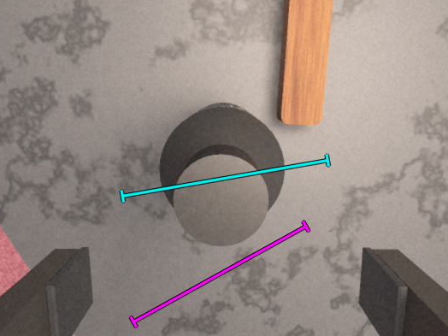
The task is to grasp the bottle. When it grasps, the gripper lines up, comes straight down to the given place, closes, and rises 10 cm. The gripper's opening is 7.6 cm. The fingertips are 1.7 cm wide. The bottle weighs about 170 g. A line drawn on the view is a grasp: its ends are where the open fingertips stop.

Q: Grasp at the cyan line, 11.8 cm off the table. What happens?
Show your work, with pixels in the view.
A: Open fingertips: (122, 196) and (327, 160)
Way in: clear.
The fingers overlap it by 2.7 cm from their tips.
Width at the pads: 3.0 cm
Once gripped, the pads press on it about 30° from head-on.
Weight: about 170 g
Center of mass: (222, 155), 0.1 cm horizontally from the middle of where it's gripped
The pads can hold that.
Answer: It's held firmly, and lifts cleanly.
